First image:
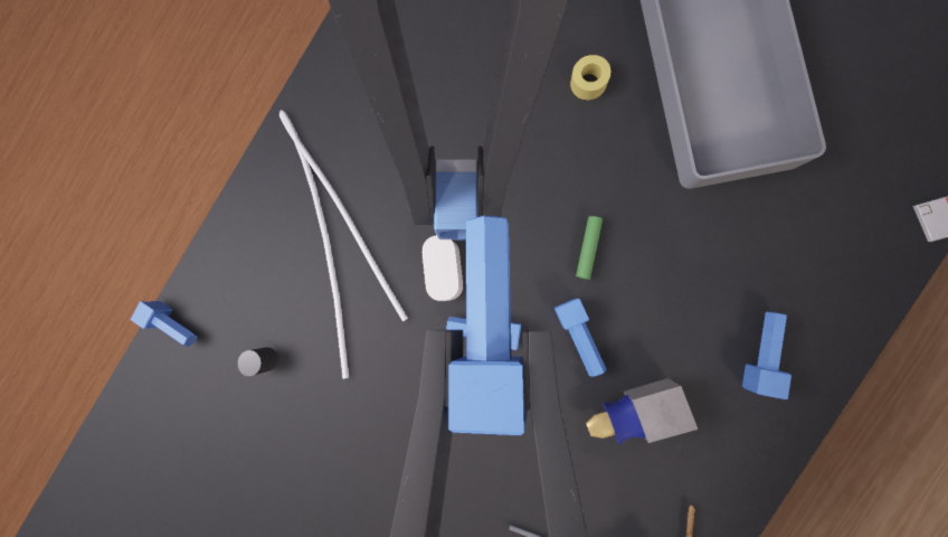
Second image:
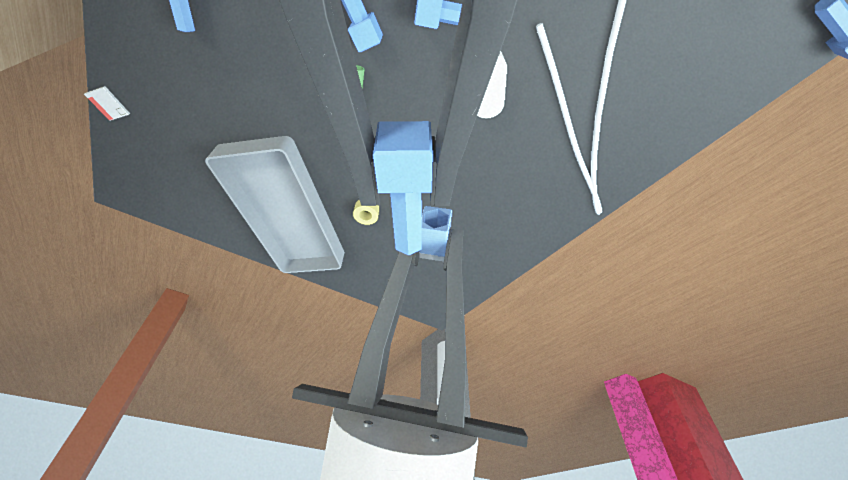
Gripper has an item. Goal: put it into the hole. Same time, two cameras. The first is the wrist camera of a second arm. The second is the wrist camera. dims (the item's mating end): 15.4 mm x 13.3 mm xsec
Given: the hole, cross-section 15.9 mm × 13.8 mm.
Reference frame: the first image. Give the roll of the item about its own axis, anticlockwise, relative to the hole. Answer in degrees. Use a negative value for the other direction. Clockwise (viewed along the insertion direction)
11

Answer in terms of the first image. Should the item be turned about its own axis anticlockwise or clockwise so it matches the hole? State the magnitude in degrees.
Clockwise, 11°
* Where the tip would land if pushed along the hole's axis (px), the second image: (408, 245)
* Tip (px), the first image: (487, 221)
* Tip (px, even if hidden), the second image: (408, 244)
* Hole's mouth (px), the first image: (456, 234)
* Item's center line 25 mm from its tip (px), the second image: (407, 210)

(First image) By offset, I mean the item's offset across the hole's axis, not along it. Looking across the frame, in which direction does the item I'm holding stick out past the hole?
To the right.

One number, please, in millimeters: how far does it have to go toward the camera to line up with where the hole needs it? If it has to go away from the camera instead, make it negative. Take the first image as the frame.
-22.0 mm

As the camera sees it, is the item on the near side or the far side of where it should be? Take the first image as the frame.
the near side
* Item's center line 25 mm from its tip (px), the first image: (488, 295)
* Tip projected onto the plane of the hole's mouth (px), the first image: (487, 219)
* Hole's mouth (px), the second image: (435, 218)
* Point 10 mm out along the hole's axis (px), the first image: (456, 260)

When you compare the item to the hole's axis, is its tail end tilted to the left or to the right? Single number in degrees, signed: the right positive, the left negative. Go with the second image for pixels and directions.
-1
